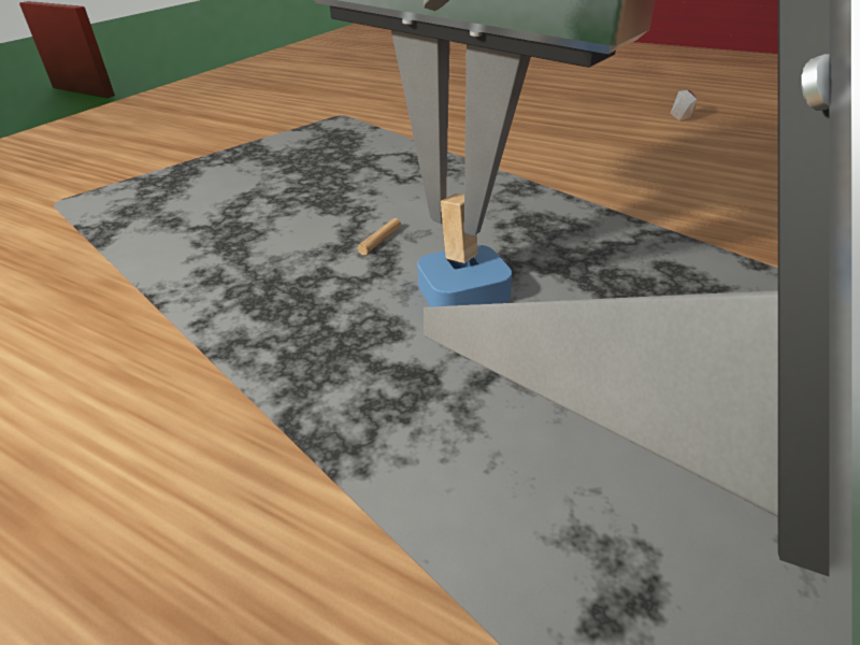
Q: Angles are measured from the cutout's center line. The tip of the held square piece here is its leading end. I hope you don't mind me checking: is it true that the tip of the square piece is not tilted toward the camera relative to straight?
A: No
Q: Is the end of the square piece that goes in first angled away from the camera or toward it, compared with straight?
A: toward
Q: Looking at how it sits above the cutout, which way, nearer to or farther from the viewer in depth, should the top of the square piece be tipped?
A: Toward the viewer
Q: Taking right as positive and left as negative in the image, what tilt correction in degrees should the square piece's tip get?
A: -4°
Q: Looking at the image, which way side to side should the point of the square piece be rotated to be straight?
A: Left
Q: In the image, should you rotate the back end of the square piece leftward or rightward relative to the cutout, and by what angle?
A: Rightward, 4°
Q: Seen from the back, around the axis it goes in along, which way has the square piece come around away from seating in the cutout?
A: Counterclockwise
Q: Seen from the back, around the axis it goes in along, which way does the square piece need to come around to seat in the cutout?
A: Clockwise
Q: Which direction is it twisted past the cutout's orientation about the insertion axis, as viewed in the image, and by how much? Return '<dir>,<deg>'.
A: counterclockwise,32
